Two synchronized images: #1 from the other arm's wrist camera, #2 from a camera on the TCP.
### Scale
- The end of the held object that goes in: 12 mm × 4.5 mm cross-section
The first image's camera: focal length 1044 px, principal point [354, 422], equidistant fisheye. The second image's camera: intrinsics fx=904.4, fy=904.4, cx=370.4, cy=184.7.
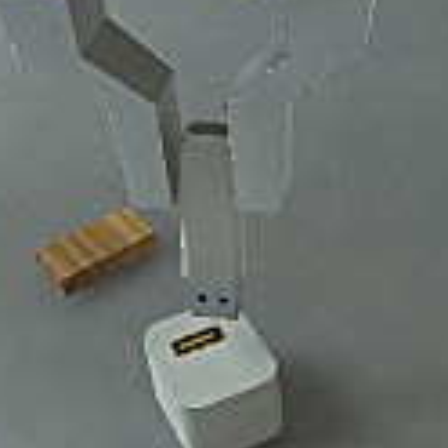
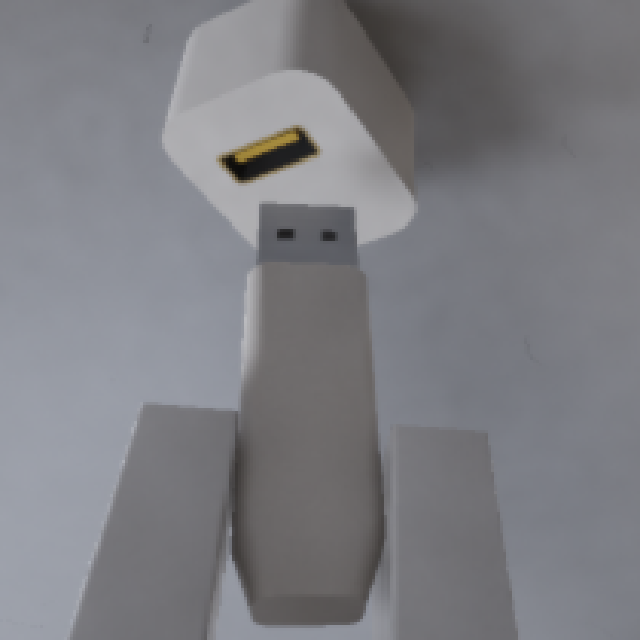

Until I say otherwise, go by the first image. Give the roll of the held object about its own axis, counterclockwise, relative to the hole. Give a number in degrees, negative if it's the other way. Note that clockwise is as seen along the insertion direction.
-35

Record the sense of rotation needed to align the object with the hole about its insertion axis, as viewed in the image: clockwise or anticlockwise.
anticlockwise

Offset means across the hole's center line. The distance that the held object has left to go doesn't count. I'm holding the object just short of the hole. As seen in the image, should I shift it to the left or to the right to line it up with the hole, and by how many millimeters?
To the left, 5 mm

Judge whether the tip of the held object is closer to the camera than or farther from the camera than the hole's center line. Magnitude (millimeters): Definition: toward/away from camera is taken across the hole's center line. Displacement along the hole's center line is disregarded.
closer, 2 mm

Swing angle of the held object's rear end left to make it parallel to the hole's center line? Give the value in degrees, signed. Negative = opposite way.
5

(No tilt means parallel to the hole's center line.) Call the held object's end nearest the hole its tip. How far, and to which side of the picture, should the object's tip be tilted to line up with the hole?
5° to the right

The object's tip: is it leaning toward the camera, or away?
toward
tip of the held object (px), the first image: [215, 312]
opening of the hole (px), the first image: [197, 340]
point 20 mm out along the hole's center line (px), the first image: [187, 279]
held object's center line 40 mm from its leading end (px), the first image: [210, 168]
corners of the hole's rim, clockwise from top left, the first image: [170, 343], [217, 325], [225, 338], [178, 356]
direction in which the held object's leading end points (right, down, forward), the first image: [-0.06, 0.71, 0.70]
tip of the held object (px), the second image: [306, 216]
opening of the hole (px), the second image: [269, 155]
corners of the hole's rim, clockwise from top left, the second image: [219, 158], [299, 126], [319, 152], [240, 183]
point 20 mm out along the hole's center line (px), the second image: [252, 270]
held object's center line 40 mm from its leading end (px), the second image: [307, 504]
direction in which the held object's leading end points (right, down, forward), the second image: [-0.06, -0.66, 0.75]
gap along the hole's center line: 10 mm
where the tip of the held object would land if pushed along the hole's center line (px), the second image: [311, 162]
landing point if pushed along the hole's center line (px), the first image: [220, 343]

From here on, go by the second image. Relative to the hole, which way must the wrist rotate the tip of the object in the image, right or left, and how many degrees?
Right, 4 degrees

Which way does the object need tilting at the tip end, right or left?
Right

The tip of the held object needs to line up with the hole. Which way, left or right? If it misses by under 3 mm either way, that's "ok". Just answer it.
left

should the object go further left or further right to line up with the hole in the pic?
further left
